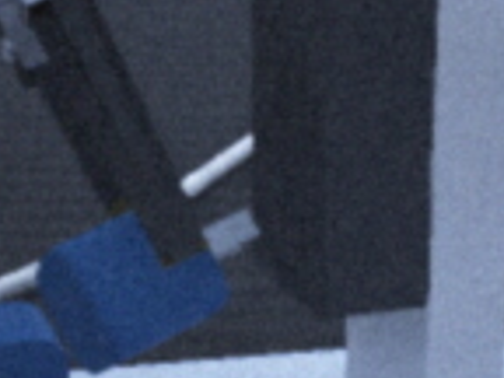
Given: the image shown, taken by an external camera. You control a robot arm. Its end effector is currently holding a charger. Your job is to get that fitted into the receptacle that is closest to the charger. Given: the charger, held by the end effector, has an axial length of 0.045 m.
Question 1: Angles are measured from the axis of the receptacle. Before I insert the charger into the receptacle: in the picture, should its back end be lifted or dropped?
Lifted
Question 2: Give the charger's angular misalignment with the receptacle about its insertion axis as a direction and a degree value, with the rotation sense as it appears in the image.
anticlockwise 30 deg
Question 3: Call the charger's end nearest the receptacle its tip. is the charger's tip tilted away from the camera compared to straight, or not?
yes
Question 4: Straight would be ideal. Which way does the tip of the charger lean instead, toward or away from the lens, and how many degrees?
Away from the lens, 6°
